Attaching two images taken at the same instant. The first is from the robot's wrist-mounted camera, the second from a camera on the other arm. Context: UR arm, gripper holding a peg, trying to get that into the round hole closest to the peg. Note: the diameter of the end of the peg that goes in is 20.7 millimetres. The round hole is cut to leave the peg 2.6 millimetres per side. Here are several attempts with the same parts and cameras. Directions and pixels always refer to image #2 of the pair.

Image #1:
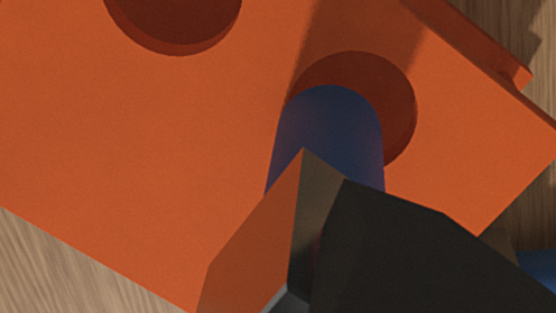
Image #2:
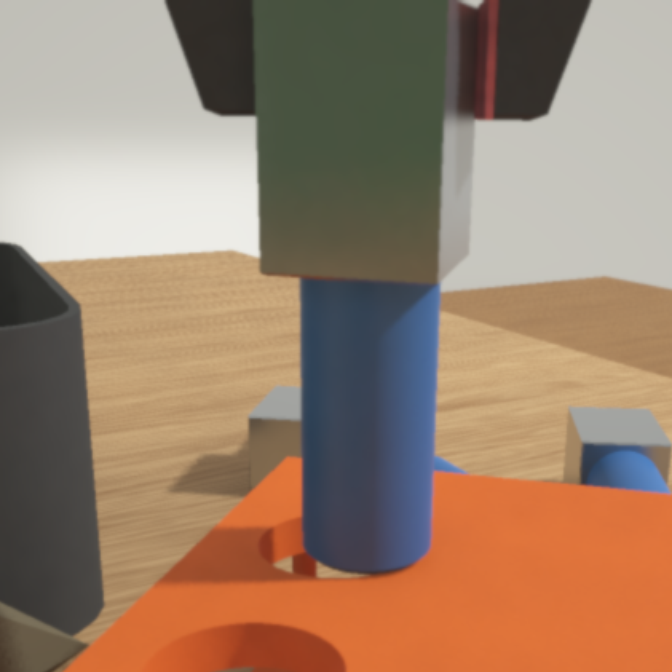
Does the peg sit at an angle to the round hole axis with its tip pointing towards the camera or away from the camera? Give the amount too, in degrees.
2° away

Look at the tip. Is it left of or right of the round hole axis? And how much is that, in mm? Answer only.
4.8 mm right

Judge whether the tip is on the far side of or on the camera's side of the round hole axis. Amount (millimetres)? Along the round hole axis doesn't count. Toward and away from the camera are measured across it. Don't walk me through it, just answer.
2.9 mm to the camera's side

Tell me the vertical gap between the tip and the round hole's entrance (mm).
0.4

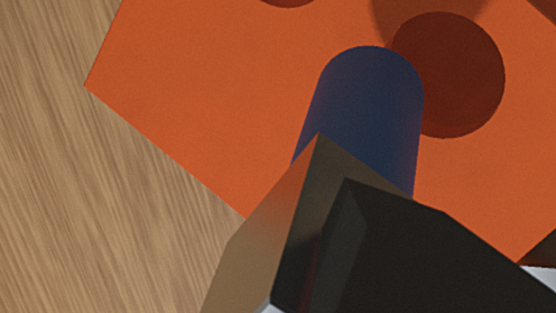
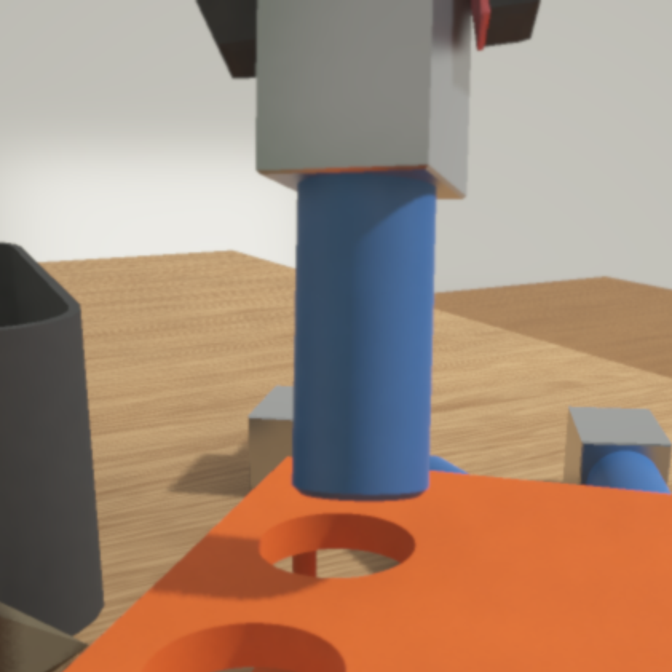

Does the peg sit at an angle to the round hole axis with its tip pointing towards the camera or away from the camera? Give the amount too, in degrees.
14° towards

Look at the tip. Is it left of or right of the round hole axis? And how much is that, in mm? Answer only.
3.6 mm right

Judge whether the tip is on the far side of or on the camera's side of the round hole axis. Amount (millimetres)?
9.8 mm to the camera's side

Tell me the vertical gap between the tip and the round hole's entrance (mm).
12.5

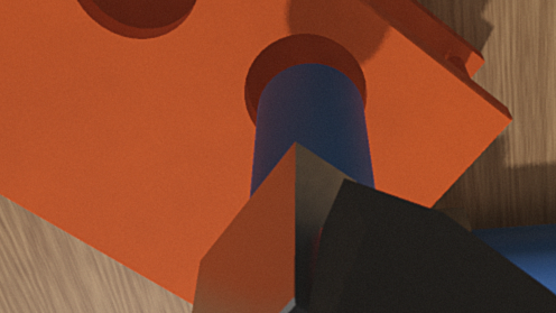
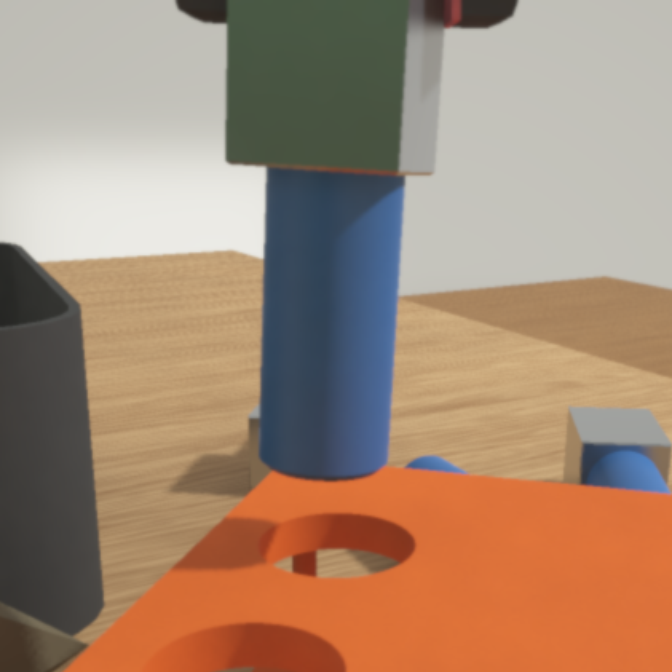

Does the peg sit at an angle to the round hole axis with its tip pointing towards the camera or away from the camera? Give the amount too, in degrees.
2° towards

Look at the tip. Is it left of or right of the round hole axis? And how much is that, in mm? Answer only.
2.2 mm left

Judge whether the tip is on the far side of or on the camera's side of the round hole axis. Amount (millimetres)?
0.6 mm to the far side

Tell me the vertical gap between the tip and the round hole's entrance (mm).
13.6
